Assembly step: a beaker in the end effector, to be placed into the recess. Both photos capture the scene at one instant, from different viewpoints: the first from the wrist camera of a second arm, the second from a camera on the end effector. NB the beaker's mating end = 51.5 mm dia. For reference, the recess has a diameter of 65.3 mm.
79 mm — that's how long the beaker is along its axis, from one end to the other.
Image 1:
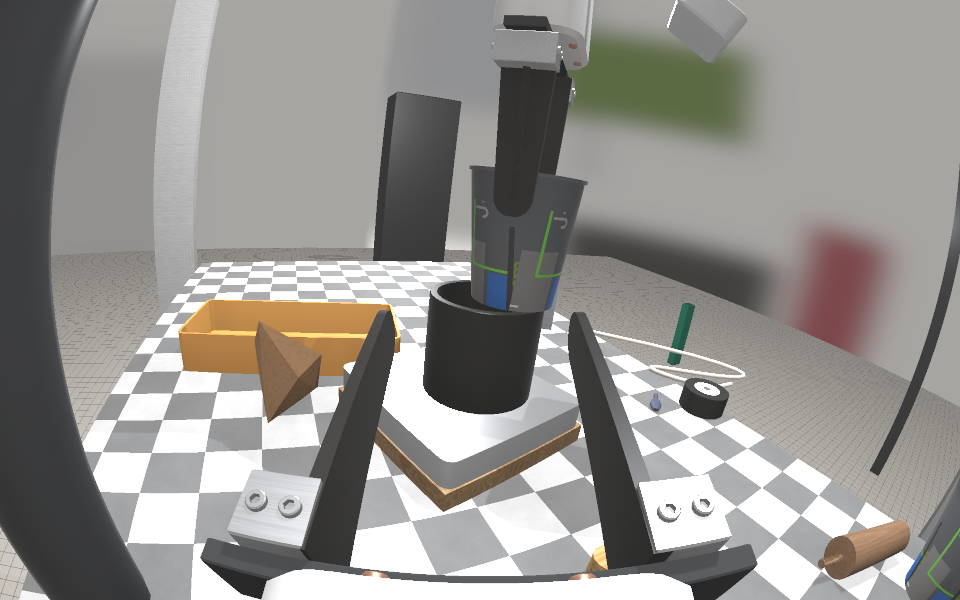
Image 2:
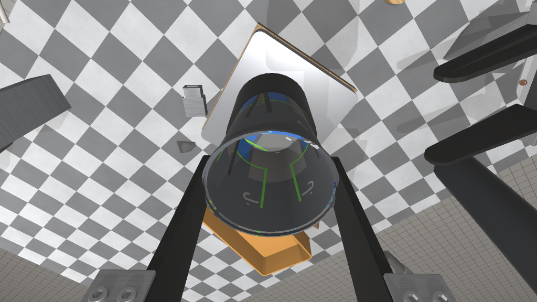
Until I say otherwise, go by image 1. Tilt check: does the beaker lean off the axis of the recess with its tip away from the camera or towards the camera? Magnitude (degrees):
0°

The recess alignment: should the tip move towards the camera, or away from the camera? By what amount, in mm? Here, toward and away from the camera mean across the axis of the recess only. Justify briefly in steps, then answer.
Image 1: tip at (511, 298), recess at (488, 295)
Image 2: tip at (270, 124), recess at (271, 140)
Let g be the gap along the axis, d the offset away from image 1's camera, and s the offset to the right in image 1
s ≈ 15.2 mm
In image 1 it looks -0.3 mm out along the axis: 0.96 g + 0.27 d - 0.01 s = -0.3
In image 2 it looks -0.4 mm across the axis (right is positive): -0.98 d - 0.21 s = -0.4
Solving: g = 0.6 mm, d = -2.8 mm
Answer: Away, 2.8 mm
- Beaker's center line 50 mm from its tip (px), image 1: (522, 220)
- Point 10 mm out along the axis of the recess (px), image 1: (489, 280)
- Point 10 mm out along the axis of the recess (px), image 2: (271, 147)
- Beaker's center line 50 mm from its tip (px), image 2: (270, 160)
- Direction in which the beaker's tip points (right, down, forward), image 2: [0.01, -0.53, 0.85]
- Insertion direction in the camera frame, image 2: [0.01, -0.53, 0.85]
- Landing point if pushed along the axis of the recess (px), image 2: (270, 123)
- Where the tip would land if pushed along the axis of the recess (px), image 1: (511, 299)
